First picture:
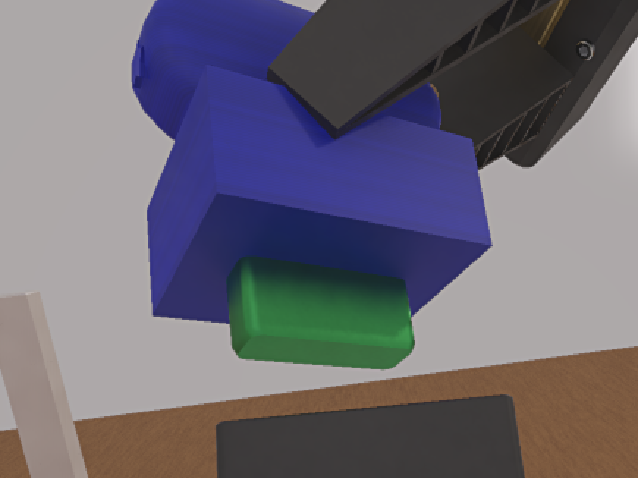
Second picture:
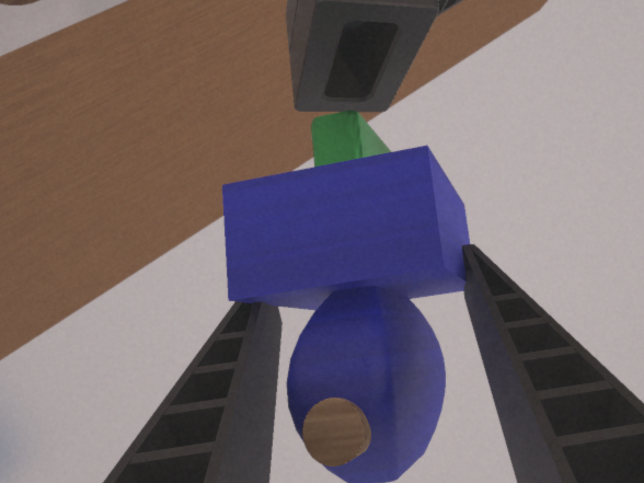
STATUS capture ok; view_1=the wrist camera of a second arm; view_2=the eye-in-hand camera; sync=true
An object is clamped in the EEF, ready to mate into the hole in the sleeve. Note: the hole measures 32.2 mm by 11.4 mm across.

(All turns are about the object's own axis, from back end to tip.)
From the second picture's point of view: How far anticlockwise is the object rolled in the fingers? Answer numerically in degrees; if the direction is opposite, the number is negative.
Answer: +15
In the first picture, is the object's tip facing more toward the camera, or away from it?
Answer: Toward
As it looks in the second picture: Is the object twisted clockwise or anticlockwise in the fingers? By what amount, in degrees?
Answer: Anticlockwise, 15°
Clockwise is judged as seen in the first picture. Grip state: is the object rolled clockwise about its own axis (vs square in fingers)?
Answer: Yes
